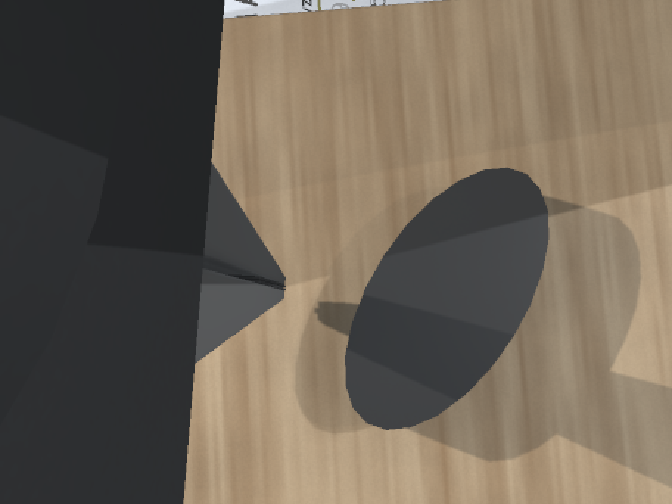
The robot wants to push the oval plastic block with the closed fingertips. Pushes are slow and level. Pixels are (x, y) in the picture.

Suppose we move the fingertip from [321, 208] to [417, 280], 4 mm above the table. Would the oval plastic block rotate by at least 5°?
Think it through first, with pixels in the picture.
In the picture, it goes mostly right.
The center of mass is at [444, 297].
The push's line passes through the center of mass.
Pushing right, through the center of mass, slides it with almost no turn.
Answer: No
